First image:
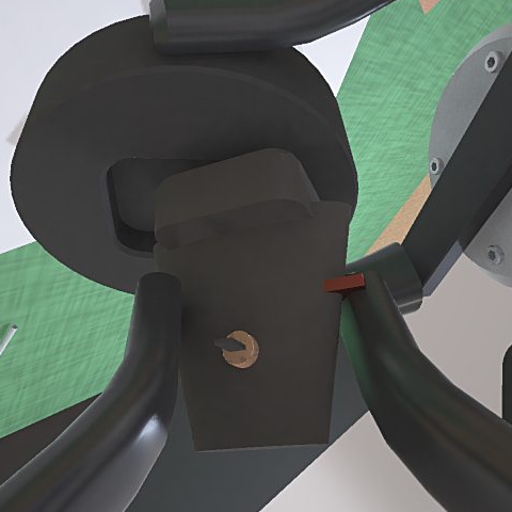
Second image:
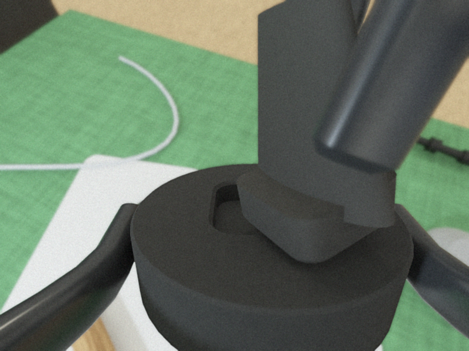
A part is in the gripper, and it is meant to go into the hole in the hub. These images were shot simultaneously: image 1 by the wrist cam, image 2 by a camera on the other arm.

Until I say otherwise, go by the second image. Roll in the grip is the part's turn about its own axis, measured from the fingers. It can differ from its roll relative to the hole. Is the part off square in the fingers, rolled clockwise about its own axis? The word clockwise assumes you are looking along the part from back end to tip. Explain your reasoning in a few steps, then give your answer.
Across its tip, its midline runs from [268, 237] to [350, 194]
Square in the fingers, that would run from [259, 224] to [365, 204]
So it's rolled about 26° counterclockwise
Answer: No

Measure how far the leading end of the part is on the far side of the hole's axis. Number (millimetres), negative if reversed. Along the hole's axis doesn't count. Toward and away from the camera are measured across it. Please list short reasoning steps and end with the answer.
The second image: tip at [312, 214], hole at [266, 202]
The first image: tip at [243, 197], hole at [181, 214]
Let g be the gap along the axis, d the offset away from the second image's camera, and s the offset to the right in the second image
s ≈ 11.6 mm
In the second image it looks -2.1 mm out along the axis: 0.89 g + 0.46 d - 0.04 s = -2.1
In the first image it looks 11.5 mm across the axis (right is positive): -0.98 d + 0.2 s = 11.5
Solving: g = 3.0 mm, d = -9.4 mm
Answer: -9.4

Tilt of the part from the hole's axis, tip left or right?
Right

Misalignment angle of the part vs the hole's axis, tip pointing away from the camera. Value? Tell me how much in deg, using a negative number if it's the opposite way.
+4

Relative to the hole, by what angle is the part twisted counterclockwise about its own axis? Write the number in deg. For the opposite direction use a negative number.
+28

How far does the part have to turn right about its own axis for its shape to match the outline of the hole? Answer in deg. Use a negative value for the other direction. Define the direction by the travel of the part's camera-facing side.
-28
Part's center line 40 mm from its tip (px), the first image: [257, 424]
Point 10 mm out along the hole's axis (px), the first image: [180, 254]
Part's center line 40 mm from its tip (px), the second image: [296, 22]
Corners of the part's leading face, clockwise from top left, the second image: [239, 214], [313, 180], [399, 214], [309, 271]
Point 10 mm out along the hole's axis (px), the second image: [268, 169]
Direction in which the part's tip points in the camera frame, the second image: [0.19, 0.90, 0.39]
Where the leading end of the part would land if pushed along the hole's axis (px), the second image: [310, 225]
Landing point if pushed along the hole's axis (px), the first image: [242, 186]

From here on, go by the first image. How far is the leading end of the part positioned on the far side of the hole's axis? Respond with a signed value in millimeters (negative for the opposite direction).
-8.6
